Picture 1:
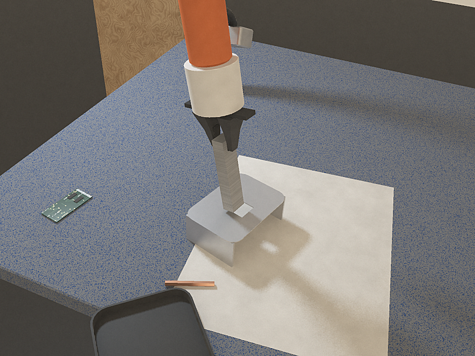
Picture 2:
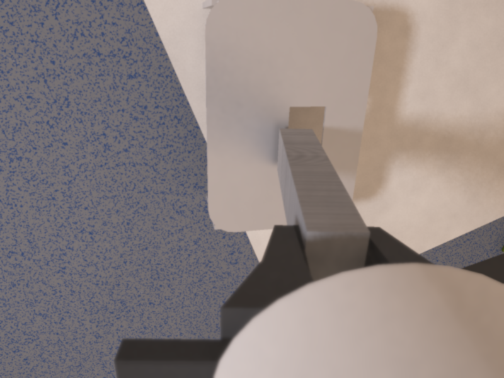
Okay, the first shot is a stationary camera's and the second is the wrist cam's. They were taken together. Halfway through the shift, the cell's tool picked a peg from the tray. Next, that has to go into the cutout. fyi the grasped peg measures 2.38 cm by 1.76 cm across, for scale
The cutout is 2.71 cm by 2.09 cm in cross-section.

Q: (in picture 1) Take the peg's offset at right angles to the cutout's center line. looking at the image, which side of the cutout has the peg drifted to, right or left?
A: left
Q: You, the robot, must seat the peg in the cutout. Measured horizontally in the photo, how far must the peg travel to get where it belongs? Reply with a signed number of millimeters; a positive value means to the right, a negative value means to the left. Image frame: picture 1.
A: +11.6 mm
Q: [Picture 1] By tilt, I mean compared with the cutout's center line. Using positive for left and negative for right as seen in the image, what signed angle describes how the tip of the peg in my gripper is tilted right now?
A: -10.2°
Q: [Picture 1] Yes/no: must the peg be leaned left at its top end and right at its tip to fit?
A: no
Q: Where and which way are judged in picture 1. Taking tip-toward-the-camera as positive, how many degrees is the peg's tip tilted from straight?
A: 6.2 degrees
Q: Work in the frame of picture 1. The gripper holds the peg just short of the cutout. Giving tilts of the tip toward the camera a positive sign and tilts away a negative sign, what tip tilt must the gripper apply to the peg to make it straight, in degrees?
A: -6.2°
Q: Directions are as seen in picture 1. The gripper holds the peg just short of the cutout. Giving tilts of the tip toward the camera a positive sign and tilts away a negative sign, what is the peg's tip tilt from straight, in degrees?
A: +6.2°
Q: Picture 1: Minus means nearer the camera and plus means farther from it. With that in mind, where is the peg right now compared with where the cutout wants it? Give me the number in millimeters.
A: -2.5 mm
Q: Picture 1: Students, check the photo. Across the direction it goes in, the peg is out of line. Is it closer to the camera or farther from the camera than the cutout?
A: Closer
